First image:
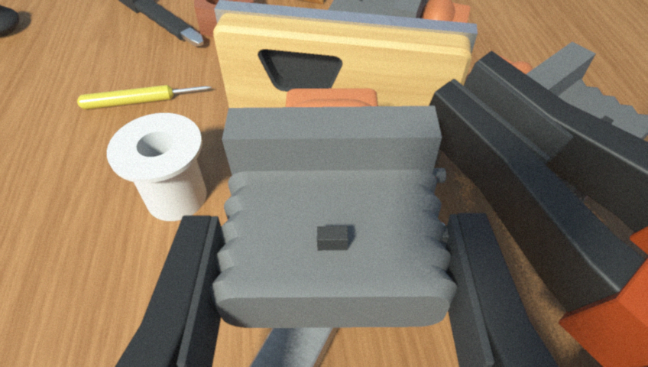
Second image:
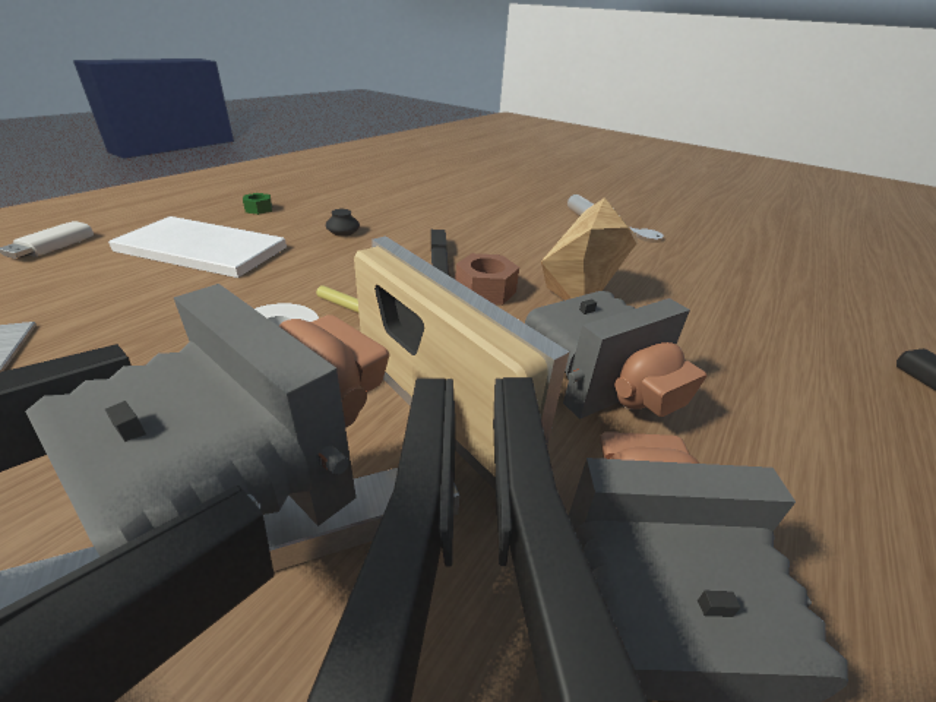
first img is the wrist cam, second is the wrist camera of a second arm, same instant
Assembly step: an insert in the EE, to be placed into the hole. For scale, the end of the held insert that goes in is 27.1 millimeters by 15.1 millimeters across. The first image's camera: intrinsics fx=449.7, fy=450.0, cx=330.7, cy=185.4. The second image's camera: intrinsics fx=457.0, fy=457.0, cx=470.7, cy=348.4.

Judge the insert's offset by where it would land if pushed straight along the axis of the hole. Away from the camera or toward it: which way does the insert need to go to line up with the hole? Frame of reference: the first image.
away

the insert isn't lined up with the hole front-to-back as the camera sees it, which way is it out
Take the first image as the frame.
forward, toward the camera

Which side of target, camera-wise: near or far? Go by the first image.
Near.

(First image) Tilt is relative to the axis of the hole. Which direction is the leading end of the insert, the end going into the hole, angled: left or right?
left

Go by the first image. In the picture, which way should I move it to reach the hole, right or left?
left

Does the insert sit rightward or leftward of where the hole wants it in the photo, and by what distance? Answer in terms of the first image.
Rightward, 12.7 mm

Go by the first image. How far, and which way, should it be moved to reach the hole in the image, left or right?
12.7 mm left
